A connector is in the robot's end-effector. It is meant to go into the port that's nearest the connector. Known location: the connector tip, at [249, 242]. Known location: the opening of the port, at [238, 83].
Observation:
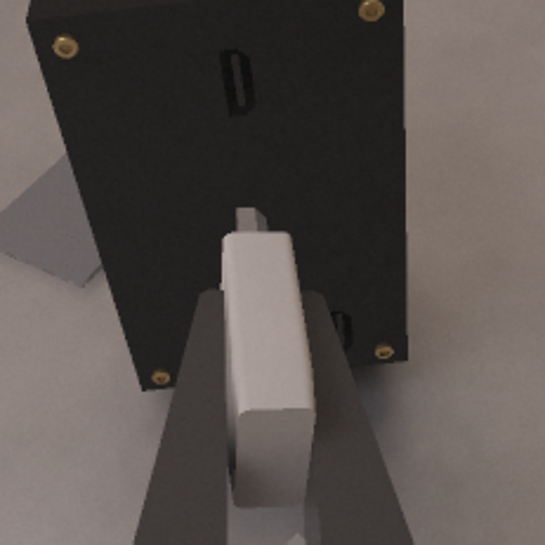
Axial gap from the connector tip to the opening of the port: 35 mm

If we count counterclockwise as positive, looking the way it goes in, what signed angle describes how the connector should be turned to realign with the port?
9°

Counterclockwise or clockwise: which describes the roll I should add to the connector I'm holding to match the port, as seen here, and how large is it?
Counterclockwise, 9°.
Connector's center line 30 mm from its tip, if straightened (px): [260, 407]
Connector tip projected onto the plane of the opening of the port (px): [240, 104]

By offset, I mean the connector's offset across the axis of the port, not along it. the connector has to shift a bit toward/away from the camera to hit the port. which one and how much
toward, 5 mm

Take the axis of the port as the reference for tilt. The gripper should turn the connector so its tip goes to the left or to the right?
So the tip goes to the right.

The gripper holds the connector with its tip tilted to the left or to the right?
The tip is tilted to the left.
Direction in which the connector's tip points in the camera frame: [-0.09, -0.60, 0.80]

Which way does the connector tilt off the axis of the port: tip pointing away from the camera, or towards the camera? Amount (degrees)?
Away, 4 degrees

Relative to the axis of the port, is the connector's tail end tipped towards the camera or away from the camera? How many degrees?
Towards, 4 degrees
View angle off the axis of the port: 36 degrees
